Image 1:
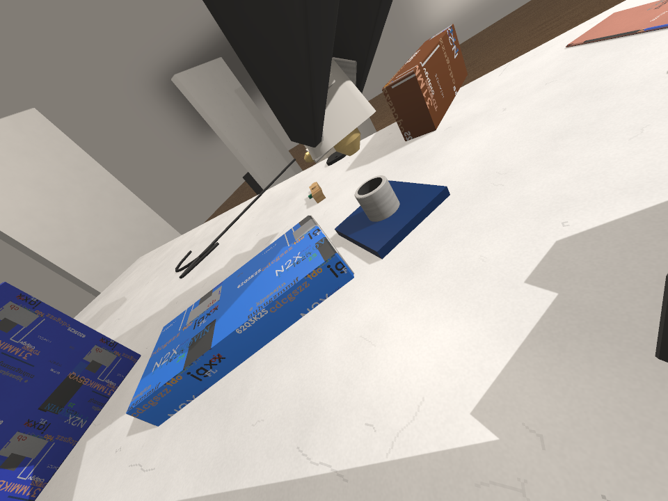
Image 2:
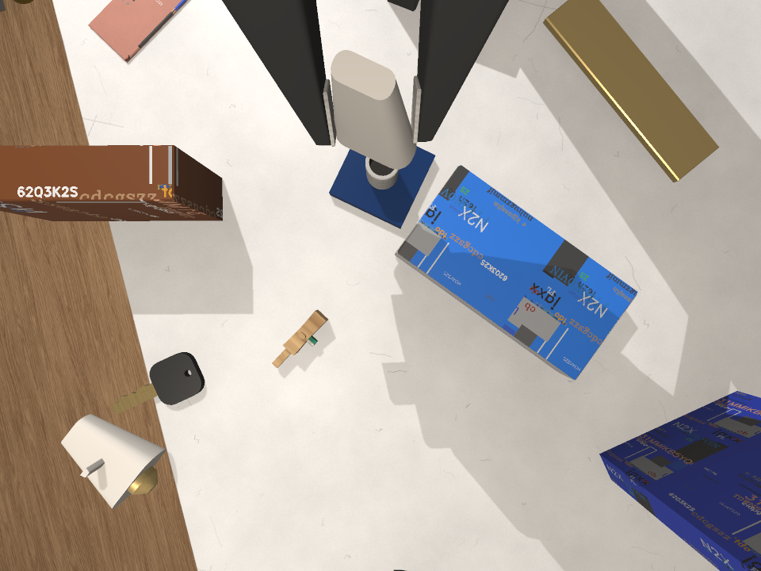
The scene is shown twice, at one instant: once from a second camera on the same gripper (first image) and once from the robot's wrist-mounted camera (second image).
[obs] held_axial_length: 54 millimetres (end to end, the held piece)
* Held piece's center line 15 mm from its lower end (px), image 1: [336, 123]
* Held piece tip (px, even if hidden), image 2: [377, 146]
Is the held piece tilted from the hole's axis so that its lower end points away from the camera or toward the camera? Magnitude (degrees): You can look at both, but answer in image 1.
7° toward
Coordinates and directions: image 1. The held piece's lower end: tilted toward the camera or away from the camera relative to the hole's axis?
Toward
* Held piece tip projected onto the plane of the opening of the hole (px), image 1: [372, 182]
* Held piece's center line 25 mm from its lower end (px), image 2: [372, 121]
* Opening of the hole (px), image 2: [382, 162]
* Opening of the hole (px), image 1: [369, 186]
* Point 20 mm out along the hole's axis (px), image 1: [349, 151]
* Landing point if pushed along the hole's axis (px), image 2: [377, 162]
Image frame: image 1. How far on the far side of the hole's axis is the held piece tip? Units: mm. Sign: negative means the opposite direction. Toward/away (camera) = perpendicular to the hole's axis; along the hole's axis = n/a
+2
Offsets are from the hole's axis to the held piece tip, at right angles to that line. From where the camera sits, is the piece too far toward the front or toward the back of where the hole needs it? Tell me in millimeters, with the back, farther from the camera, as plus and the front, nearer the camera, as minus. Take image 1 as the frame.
+2 mm
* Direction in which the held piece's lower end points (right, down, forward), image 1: [0.57, 0.72, 0.38]
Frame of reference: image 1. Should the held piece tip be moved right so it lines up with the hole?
No
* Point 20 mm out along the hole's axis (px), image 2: [382, 144]
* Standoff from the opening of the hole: 18 mm
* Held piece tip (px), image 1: [354, 152]
